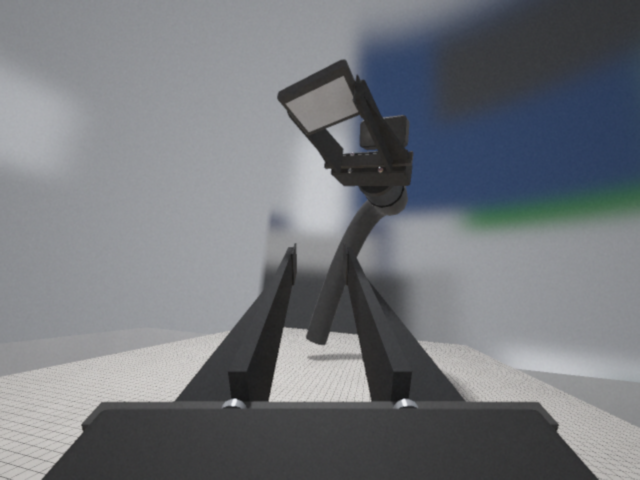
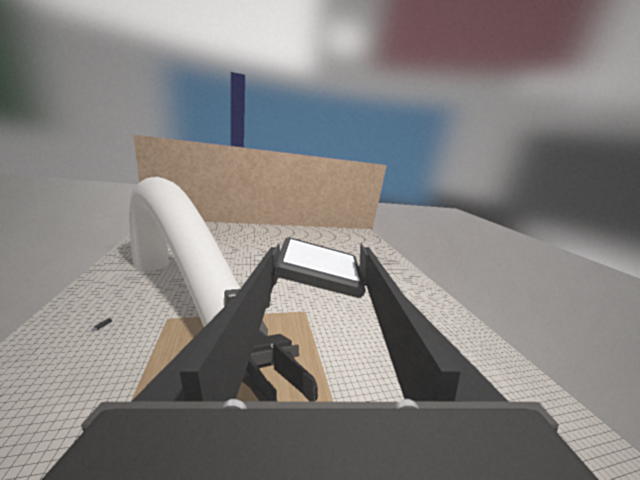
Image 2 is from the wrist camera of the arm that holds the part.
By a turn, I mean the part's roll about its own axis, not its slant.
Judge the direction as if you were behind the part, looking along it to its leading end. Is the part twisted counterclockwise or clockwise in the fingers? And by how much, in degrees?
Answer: clockwise, 16°
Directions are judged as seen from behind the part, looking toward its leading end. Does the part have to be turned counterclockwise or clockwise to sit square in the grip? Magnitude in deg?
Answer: counterclockwise, 16°
